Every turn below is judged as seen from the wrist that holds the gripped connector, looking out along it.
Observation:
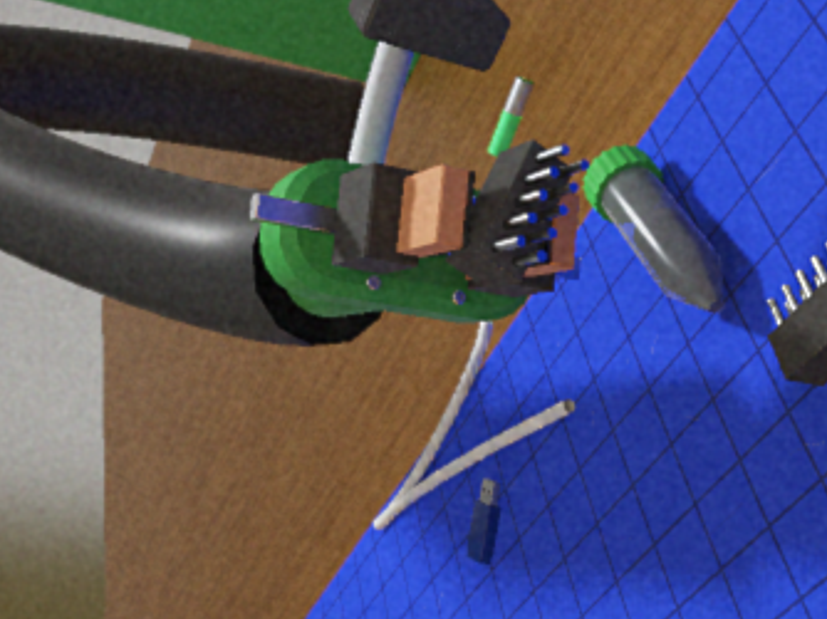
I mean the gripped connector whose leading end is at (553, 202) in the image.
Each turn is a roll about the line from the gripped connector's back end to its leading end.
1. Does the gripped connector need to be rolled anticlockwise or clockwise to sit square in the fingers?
clockwise
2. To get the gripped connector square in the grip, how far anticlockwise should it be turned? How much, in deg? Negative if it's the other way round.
-22.9
